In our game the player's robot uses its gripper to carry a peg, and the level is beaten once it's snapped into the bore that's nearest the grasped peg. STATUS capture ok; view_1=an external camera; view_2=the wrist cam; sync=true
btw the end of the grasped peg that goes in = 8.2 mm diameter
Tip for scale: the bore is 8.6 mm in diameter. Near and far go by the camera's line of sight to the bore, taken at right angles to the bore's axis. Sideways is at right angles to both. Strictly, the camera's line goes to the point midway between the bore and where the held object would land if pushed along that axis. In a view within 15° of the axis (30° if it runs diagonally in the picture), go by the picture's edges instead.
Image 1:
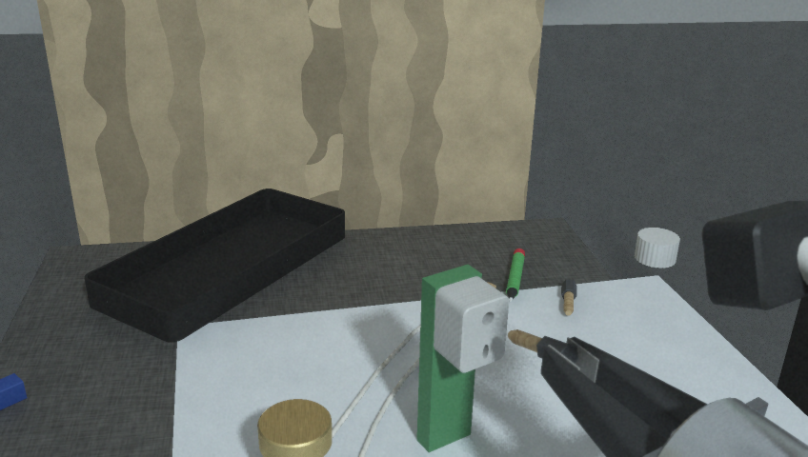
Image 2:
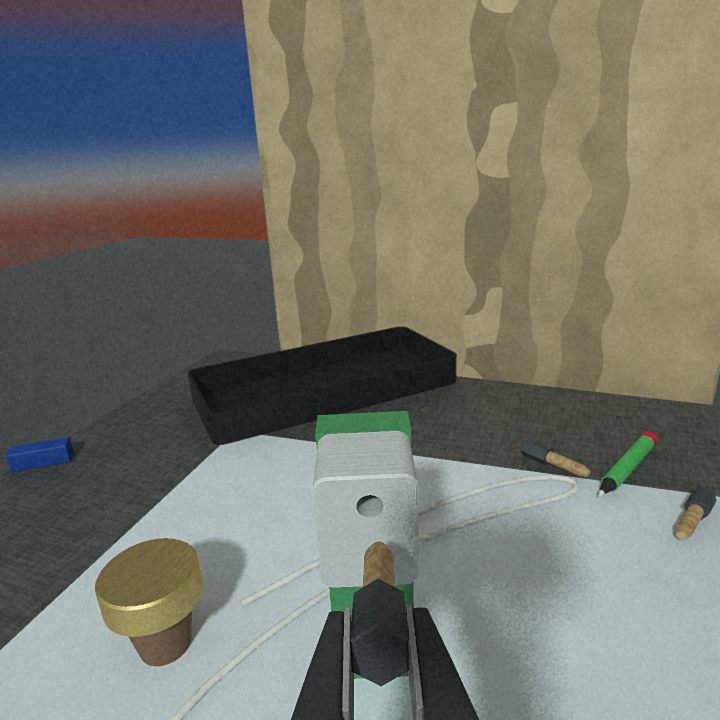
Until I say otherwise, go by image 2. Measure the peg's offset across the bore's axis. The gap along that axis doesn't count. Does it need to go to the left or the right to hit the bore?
left
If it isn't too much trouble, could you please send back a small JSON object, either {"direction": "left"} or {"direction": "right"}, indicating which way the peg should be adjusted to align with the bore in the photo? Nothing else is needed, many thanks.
{"direction": "left"}
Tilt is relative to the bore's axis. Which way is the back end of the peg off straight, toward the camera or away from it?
Toward the camera, by 16°.
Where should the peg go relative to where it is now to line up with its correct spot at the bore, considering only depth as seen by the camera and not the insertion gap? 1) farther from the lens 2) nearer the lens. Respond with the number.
2
